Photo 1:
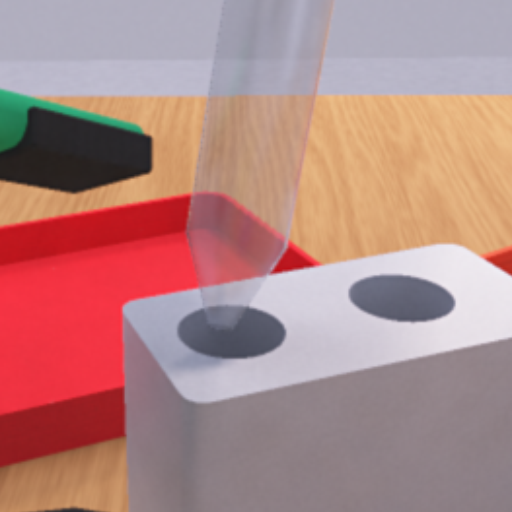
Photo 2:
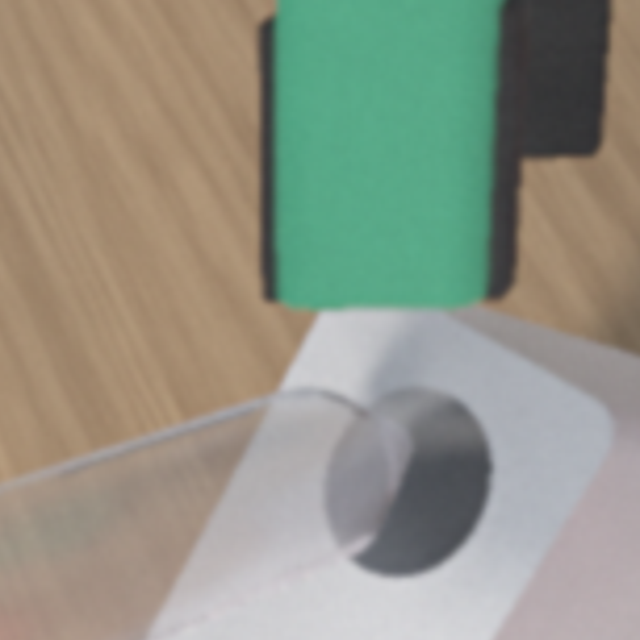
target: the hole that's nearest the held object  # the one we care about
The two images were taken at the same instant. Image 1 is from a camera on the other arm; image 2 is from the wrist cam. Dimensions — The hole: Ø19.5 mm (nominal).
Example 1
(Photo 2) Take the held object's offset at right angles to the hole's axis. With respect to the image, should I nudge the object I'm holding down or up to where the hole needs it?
down

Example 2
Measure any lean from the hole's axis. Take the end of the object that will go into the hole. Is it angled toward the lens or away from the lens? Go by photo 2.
Away from the lens

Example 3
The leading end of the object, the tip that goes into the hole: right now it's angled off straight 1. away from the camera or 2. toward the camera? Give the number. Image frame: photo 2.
1

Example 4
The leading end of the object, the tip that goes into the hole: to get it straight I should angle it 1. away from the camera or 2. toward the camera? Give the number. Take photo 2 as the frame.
2

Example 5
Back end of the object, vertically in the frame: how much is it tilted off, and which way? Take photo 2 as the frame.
17°, down

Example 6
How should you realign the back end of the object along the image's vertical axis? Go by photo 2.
Tilt it up
